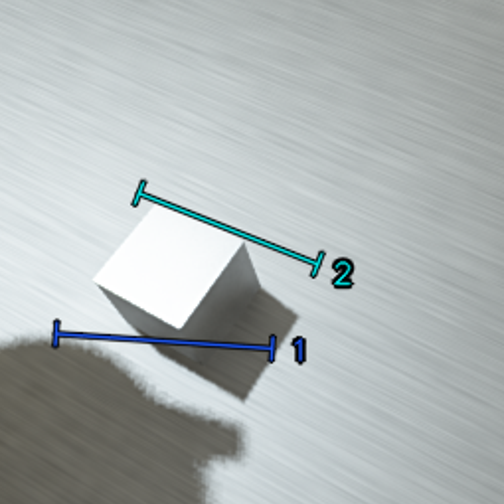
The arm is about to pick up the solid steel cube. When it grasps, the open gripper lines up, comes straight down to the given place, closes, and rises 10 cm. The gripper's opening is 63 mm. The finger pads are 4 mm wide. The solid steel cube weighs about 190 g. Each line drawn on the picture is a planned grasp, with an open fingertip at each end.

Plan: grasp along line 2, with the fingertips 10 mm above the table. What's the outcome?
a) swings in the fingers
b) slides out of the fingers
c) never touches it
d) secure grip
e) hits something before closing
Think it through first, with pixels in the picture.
Open fingertips: [139, 193] and [317, 264]
Way in: clear.
Between the pads: nothing. They close 5 mm to the side of it.
Answer: c
